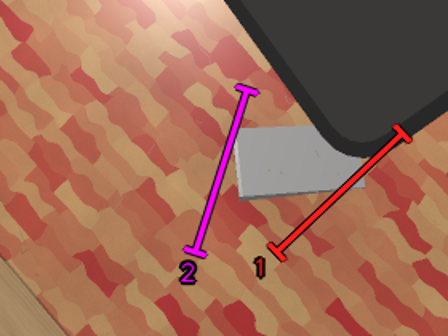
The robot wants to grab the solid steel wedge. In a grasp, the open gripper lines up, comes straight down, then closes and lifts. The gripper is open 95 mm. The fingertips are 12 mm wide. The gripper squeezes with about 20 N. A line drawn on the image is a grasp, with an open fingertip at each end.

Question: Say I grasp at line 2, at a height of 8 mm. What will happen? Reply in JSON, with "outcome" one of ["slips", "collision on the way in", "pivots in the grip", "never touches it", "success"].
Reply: {"outcome": "slips"}
